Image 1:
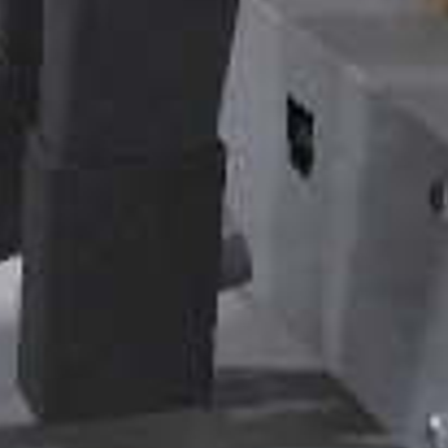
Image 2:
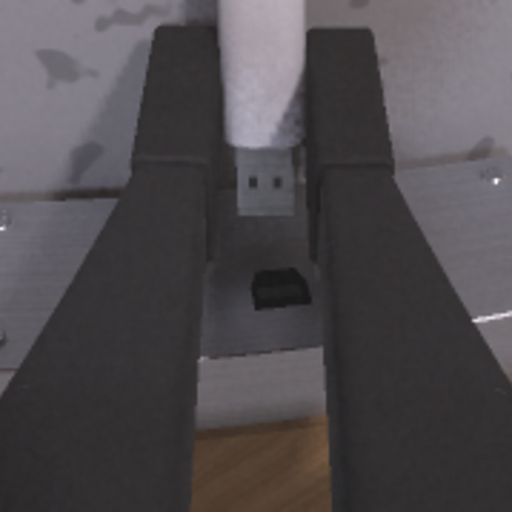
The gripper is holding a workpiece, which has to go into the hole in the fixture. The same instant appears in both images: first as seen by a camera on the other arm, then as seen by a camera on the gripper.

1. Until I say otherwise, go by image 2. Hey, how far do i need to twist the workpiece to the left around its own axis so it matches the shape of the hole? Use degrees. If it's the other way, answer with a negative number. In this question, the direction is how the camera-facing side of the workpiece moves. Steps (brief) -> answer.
Across its tip, its midline runs from (239, 205) to (292, 205)
Matched to the hole, that would run from (239, 207) to (292, 203)
So it's rolled about 9° to the left
Final answer: -9
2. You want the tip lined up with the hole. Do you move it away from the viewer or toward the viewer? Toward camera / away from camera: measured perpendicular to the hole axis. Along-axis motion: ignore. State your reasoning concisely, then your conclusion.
Image 2: tip at (265, 205), hole at (279, 288)
Image 1: tip at (238, 240), hole at (300, 138)
Let g be the gap along the axis, d the offset away from image 2's camera, and s the offset to the right in image 2
s ≈ -2.2 mm
In image 2 it looks 12.5 mm out along the axis: 0.67 g + 0.74 d + 0.01 s = 12.5
In image 1 it looks 7.7 mm out along the axis: 0.95 g + 0.15 d + 0.29 s = 7.7
Solving: g = 7.1 mm, d = 10.5 mm
Final answer: Toward
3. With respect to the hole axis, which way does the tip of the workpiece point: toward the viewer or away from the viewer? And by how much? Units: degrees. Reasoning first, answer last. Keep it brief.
Tip at (265, 205)
30 mm back along its center line: (261, 15)
If it were straight, that would be at (267, 41)
The difference has a component of 32.6 px away from the viewer
At about 3.98 px/mm, that's 32.6 / 3.98 = 8.2 mm
Its rear end leans asin(8.2 / 30) = 16° that way, so its tip points toward the viewer
Final answer: Toward, 16°
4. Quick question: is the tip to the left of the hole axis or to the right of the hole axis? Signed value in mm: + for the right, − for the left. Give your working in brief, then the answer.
Tip at (265, 205), hole at (279, 288)
Gap along the axis ≈ 7.1 mm
Pushed straight in, it lands at (265, 238)
Its miss has a component of 14.8 px to the left
Scale that way ≈ 6.68 px/mm
Offset = 14.8 / 6.68 = 2.2 mm
Final answer: -2.2
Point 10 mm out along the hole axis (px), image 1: (211, 147)
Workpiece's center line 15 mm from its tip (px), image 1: (108, 290)
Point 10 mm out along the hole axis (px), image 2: (280, 241)
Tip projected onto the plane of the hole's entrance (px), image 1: (300, 234)
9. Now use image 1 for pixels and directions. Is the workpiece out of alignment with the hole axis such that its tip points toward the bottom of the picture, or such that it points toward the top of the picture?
Up
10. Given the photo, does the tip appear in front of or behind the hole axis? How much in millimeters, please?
Behind, 3.2 mm
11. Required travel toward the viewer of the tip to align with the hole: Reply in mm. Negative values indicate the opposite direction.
3.2
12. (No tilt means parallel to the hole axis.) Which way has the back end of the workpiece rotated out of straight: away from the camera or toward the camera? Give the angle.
Away from the camera, 6°
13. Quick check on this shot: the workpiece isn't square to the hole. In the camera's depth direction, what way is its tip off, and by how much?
Toward the camera, 6°
